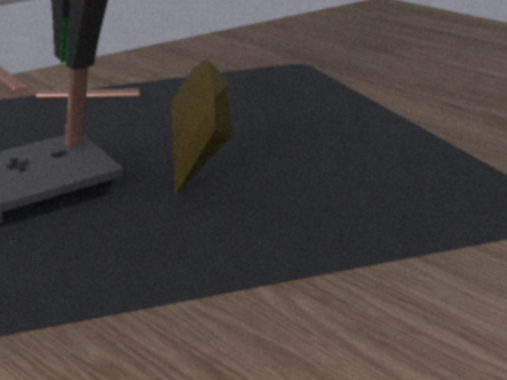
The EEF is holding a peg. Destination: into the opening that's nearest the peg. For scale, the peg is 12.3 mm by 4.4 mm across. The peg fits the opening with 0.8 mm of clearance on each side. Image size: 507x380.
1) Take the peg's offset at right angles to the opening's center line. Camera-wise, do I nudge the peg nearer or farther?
nearer
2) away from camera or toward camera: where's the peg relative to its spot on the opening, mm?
away from camera, 4.9 mm
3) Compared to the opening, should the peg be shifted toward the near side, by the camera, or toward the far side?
Toward the near side, 4.9 mm.
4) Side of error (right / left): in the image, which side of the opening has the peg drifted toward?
Right
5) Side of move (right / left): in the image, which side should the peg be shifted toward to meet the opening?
Left
